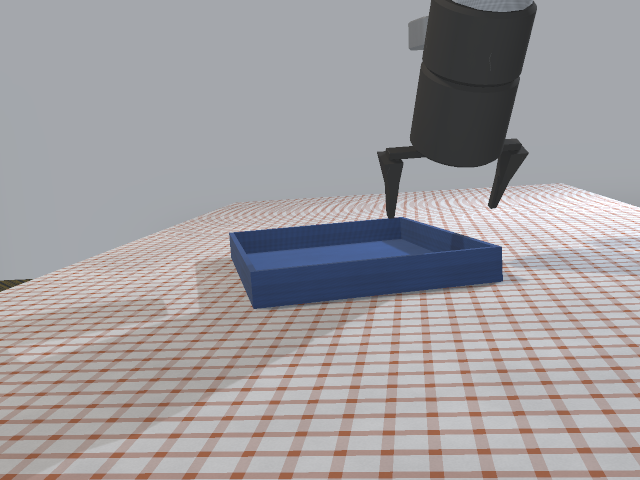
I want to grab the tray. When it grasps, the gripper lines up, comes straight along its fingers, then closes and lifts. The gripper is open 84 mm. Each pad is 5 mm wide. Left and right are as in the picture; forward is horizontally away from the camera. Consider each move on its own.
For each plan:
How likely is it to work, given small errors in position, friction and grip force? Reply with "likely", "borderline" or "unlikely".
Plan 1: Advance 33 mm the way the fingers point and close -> likely
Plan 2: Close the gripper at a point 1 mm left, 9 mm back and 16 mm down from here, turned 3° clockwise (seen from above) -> borderline
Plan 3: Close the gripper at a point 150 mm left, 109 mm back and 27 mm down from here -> likely
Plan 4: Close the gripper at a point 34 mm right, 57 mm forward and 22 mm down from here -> unlikely
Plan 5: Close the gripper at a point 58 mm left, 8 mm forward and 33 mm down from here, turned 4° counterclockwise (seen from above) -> unlikely
